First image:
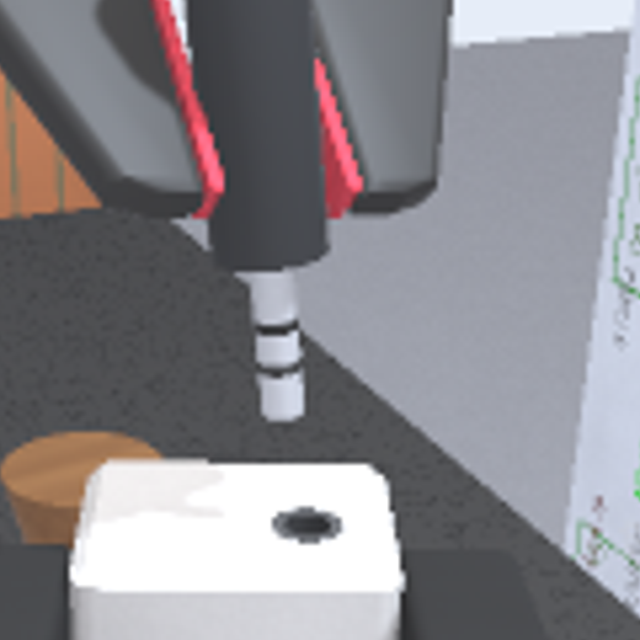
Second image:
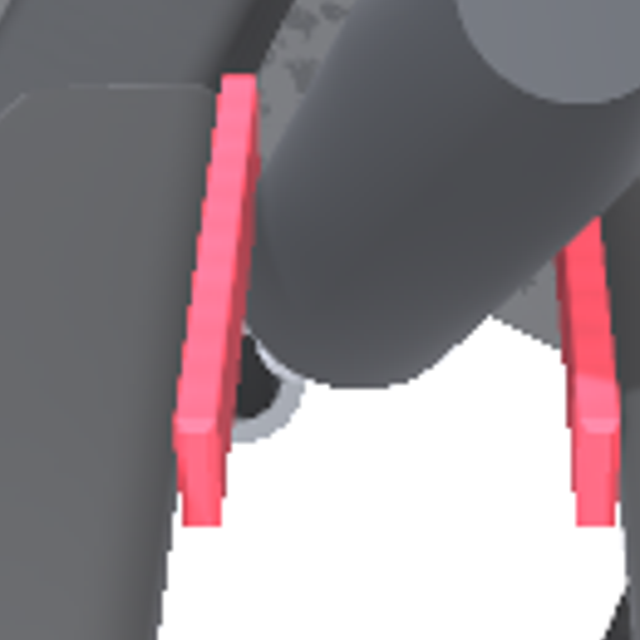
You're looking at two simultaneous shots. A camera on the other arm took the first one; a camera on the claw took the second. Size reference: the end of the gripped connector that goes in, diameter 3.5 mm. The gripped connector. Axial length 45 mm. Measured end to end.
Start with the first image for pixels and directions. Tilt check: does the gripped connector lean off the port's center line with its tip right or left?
Right

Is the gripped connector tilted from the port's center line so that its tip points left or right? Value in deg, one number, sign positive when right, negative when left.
6

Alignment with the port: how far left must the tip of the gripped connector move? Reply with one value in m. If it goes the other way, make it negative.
-0.0022

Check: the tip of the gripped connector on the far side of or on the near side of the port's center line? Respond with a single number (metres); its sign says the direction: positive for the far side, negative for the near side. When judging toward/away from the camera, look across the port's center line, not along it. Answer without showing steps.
0.0001

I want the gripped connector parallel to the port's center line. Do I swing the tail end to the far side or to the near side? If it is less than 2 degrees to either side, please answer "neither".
neither
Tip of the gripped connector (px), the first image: (284, 416)
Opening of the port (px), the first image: (307, 525)
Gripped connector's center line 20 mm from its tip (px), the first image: (263, 178)
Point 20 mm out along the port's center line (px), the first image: (315, 305)
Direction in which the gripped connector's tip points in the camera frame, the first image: [0.11, 0.89, 0.44]
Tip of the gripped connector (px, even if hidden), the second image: (296, 342)
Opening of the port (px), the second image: (237, 377)
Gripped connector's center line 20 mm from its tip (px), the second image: (387, 225)
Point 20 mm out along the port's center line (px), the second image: (266, 240)
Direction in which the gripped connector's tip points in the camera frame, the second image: [-0.20, 0.29, 0.94]
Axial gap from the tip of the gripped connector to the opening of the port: 0.0101 m
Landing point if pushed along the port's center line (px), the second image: (279, 403)
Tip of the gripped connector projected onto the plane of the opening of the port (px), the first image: (281, 523)
